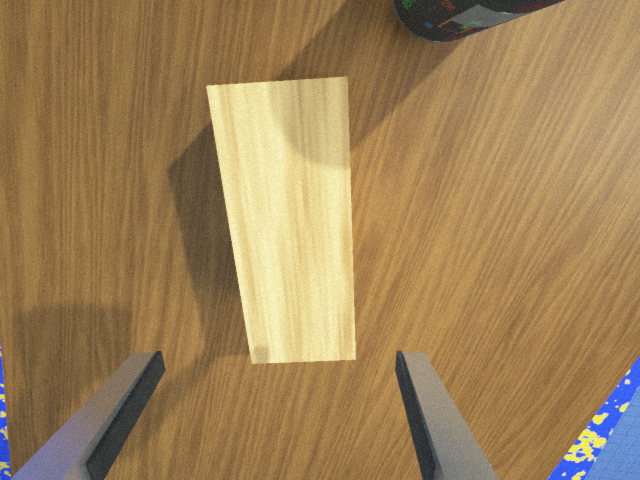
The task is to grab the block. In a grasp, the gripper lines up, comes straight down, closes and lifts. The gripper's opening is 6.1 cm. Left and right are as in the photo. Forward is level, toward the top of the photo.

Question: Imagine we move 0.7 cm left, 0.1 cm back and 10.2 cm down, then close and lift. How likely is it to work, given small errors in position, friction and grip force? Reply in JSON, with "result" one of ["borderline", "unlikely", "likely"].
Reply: {"result": "borderline"}

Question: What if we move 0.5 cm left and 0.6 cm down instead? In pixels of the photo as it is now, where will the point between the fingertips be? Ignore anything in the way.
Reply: [264, 345]

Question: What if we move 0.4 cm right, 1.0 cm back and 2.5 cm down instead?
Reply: [300, 332]

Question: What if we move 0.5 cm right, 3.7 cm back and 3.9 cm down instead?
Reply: [306, 367]

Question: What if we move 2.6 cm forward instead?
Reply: [274, 270]
